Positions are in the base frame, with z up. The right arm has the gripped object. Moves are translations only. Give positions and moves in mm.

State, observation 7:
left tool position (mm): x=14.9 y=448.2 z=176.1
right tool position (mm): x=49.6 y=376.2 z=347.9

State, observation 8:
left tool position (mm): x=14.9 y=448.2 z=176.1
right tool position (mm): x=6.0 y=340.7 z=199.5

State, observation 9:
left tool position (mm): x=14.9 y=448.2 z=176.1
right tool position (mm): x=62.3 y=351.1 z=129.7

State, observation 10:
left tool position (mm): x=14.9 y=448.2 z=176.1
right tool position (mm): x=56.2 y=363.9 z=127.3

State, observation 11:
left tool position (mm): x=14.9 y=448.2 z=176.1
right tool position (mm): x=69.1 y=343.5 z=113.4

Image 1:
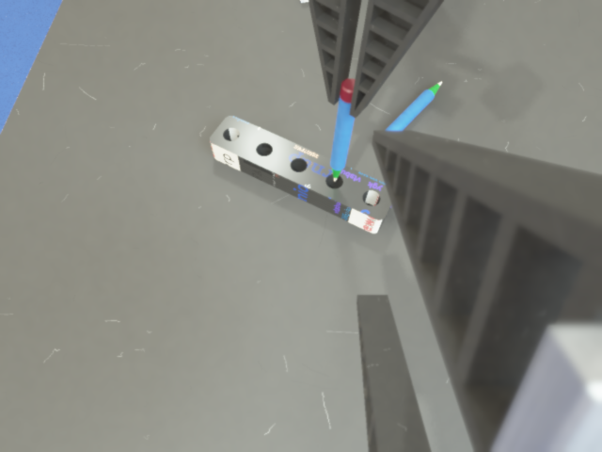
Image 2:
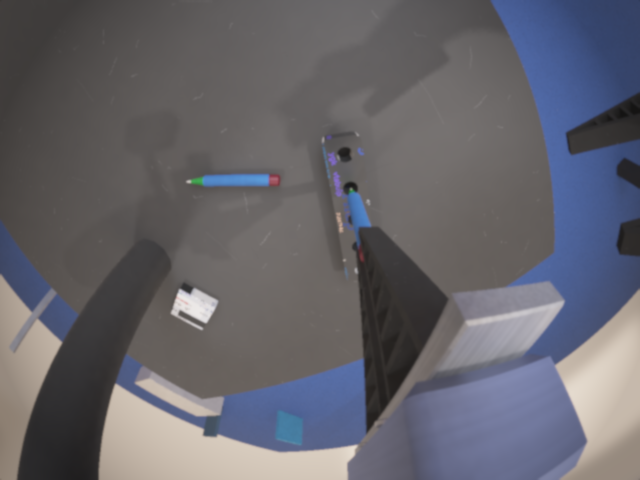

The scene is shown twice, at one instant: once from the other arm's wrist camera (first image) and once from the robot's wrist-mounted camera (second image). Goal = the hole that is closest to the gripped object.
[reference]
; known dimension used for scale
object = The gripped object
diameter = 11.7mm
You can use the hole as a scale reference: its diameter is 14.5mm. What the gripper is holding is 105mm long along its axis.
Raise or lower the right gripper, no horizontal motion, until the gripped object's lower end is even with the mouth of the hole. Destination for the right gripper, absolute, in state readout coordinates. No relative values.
x=69.1 y=343.5 z=112.0
